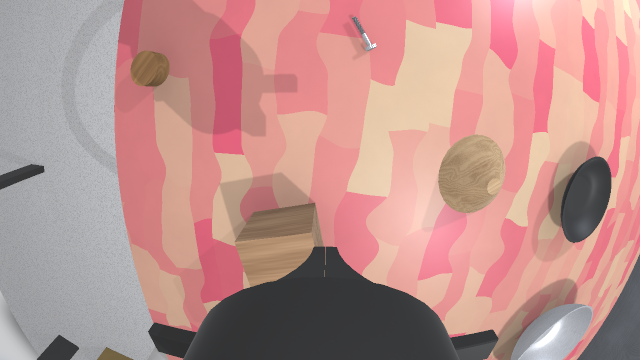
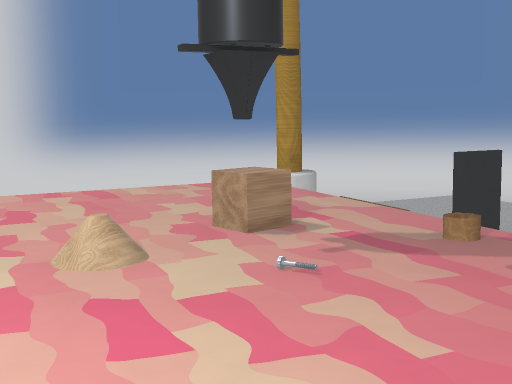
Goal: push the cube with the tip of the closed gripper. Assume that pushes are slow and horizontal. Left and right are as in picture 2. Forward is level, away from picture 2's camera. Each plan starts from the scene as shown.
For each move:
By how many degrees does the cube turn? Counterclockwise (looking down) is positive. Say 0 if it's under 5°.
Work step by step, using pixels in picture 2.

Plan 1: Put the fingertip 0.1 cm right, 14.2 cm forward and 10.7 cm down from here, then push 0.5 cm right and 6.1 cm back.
Center of mass: (251, 198)
Path: (247, 209) to (251, 218)
Looking along the push, its line passes 0.1 cm left of the center of mass.
The fingertip meets that side 35° from head-on, so it slides along it, and the force ends up left of the center of mass.
That turns it clockwise.
Answer: -11

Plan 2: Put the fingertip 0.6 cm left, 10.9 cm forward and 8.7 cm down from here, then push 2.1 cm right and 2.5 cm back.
Center of mass: (251, 198)
Path: (240, 196) to (259, 199)
Looking along the push, its line passes 2.4 cm left of the center of mass.
Pushing on the left turns it clockwise.
Answer: -23

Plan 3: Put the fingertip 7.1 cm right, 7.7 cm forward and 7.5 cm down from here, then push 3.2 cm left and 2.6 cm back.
Center of mass: (251, 198)
Path: (311, 188) to (282, 192)
Looking along the push, its line passes 2.5 cm left of the center of mass.
Pushing on the left turns it clockwise.
Answer: -17

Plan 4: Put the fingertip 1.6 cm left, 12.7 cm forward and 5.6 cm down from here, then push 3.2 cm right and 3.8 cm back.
Center of mass: (251, 198)
Path: (231, 168) to (259, 171)
Looking along the push, its line passes 2.8 cm left of the center of mass.
Pushing on the left turns it clockwise.
Answer: -18
